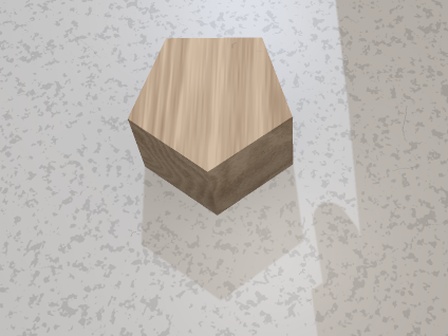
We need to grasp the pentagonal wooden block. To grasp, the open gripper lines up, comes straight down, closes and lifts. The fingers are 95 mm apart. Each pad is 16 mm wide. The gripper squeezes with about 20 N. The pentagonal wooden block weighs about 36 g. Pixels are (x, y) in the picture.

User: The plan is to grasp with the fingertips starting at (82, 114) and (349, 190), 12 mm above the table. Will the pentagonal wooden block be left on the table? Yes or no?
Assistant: No
